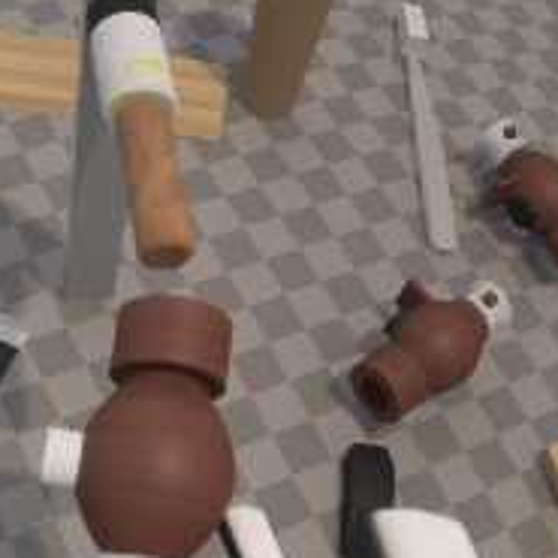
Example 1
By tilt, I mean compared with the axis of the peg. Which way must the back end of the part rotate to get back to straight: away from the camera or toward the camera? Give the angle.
Toward the camera, 5°

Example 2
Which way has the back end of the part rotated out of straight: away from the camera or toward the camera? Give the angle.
Away from the camera, 5°

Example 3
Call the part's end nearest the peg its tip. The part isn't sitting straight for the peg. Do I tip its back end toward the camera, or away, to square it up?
Toward

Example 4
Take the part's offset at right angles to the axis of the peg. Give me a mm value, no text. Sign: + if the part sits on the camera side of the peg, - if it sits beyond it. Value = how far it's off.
-1.9

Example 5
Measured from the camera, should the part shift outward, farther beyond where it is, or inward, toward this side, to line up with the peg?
Inward

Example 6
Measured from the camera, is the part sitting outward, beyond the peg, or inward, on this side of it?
Outward

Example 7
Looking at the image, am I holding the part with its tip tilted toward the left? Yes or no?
No
